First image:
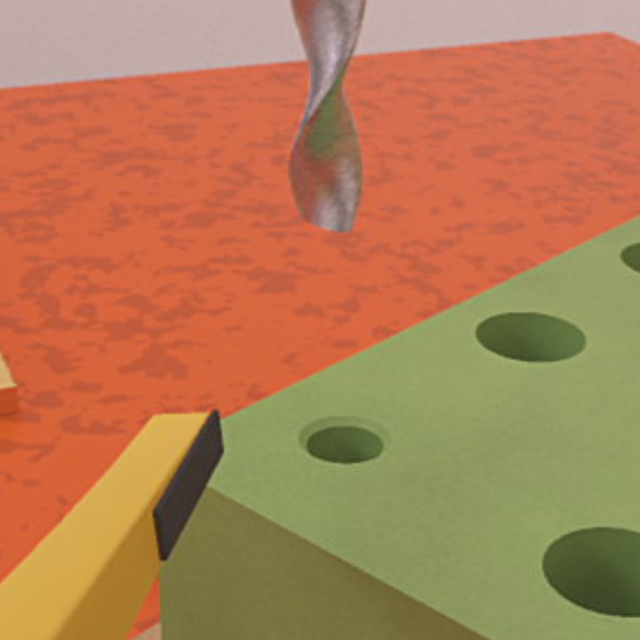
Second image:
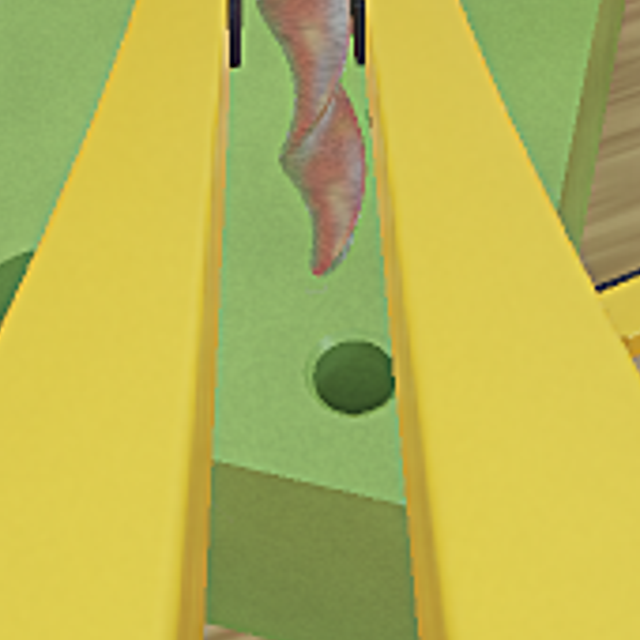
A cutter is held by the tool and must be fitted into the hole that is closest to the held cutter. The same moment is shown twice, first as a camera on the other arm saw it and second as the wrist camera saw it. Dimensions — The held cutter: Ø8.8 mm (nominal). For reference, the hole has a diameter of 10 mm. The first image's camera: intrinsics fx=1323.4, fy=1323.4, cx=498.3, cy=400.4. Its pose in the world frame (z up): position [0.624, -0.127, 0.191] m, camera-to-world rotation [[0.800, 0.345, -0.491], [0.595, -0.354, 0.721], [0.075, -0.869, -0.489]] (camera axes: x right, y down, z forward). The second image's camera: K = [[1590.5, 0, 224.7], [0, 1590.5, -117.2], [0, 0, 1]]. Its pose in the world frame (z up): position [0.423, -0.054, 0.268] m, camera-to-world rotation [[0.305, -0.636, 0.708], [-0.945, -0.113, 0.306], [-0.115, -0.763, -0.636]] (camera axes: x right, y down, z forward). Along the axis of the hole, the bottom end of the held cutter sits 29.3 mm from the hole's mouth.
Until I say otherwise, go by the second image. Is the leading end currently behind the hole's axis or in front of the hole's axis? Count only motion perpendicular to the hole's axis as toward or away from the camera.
In front
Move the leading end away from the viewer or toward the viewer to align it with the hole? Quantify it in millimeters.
3.6 mm away
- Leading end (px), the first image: (324, 220)
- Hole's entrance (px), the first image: (345, 438)
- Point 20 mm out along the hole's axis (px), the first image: (348, 299)
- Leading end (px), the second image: (332, 244)
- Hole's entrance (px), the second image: (354, 371)
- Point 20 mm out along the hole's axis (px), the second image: (342, 269)
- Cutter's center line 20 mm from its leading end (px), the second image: (317, 117)
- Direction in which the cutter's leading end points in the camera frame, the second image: [0.11, 0.76, 0.64]
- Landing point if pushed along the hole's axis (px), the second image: (350, 398)
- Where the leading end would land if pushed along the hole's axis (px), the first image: (322, 430)
